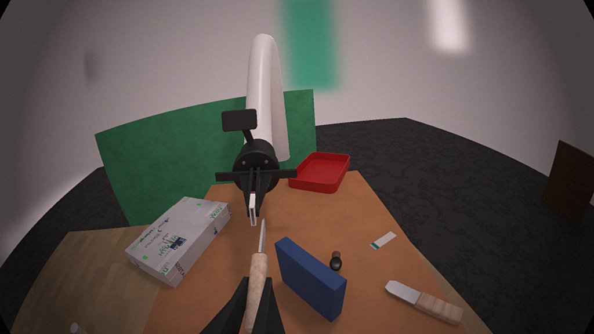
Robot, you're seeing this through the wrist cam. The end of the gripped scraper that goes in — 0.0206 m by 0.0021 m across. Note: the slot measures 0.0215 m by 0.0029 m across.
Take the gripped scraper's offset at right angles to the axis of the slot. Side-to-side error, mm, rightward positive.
12 mm
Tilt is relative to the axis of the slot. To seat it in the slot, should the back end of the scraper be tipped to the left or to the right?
right
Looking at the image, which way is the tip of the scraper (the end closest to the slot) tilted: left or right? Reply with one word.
right
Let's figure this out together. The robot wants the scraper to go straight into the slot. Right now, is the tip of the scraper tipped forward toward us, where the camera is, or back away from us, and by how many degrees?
Forward toward us, 5 degrees.
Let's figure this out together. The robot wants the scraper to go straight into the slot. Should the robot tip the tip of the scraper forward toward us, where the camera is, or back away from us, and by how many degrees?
Back away from us, 5 degrees.
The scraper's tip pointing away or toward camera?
toward
